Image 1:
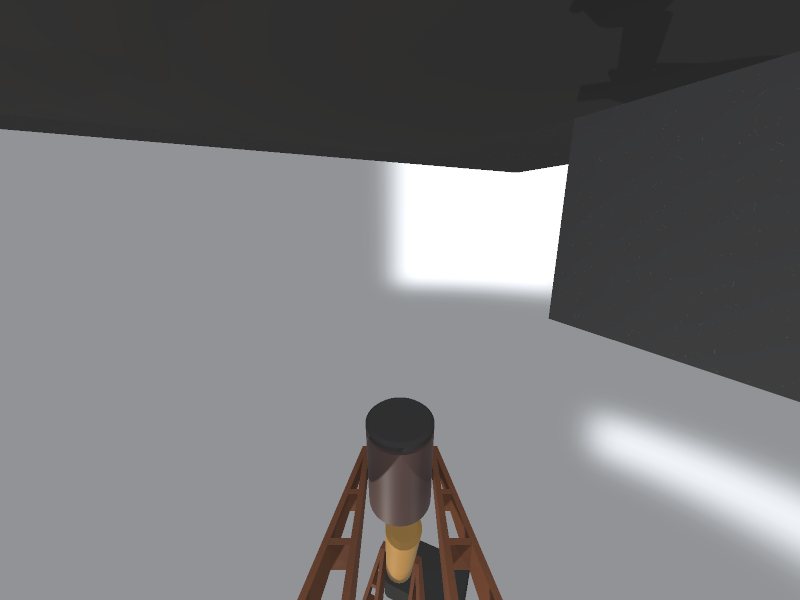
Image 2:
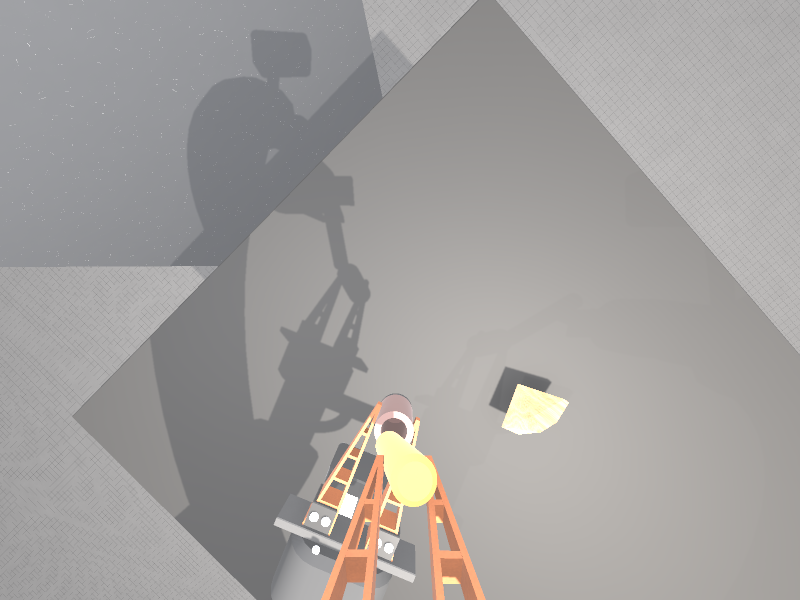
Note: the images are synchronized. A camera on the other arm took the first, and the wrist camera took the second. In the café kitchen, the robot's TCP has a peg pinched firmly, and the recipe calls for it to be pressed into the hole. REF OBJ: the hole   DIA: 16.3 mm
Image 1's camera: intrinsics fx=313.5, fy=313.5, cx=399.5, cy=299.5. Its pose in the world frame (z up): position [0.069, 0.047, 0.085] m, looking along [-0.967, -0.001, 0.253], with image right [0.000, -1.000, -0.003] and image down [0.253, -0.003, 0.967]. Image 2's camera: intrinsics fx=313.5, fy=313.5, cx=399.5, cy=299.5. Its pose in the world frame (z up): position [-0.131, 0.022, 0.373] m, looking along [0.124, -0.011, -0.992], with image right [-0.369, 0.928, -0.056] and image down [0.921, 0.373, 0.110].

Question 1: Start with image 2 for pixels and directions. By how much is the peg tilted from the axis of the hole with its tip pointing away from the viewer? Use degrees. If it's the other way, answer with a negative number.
18

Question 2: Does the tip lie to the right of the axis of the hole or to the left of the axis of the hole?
Left

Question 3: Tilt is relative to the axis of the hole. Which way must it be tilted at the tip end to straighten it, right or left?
right

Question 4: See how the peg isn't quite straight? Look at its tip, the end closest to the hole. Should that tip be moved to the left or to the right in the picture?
Right

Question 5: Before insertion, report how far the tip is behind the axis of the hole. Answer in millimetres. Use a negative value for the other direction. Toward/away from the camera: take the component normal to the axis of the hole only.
2

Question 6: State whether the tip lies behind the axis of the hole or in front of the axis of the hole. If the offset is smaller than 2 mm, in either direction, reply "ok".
ok
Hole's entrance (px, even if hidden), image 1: (399, 494)
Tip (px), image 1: (403, 526)
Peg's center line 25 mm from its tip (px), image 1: (402, 541)
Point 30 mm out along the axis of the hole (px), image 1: (399, 543)
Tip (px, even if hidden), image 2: (388, 445)
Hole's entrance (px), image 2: (393, 431)
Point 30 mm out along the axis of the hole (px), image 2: (391, 455)
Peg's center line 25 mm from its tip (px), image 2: (394, 452)
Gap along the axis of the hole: 15 mm
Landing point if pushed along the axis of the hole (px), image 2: (390, 433)
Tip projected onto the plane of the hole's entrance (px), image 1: (404, 499)

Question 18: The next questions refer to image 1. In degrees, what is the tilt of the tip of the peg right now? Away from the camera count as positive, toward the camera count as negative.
-19°

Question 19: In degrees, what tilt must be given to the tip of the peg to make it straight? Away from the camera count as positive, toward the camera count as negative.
+19°

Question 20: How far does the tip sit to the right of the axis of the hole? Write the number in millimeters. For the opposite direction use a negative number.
2

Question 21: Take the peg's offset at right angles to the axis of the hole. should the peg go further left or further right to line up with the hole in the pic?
further left
